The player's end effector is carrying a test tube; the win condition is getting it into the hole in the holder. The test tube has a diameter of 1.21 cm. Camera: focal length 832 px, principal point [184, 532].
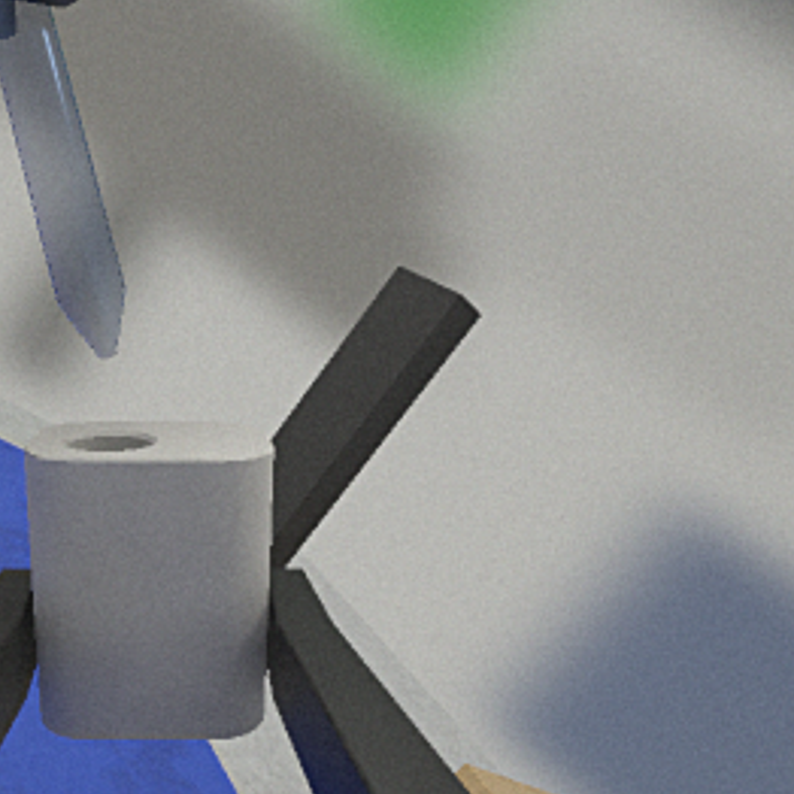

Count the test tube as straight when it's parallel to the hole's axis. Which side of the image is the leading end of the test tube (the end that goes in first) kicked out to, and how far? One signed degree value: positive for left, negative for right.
-13°
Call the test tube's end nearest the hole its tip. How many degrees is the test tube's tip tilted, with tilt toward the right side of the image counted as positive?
13°
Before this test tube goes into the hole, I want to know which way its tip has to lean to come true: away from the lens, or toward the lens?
Away from the lens
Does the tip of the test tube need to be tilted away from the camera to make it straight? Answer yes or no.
yes
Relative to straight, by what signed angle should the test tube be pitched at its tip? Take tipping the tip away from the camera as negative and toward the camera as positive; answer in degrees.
-26°
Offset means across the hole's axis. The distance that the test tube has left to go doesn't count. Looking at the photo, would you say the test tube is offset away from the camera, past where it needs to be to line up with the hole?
Yes
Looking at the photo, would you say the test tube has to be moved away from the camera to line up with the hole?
No
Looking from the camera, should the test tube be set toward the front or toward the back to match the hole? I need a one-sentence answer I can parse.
It should be set toward the front.
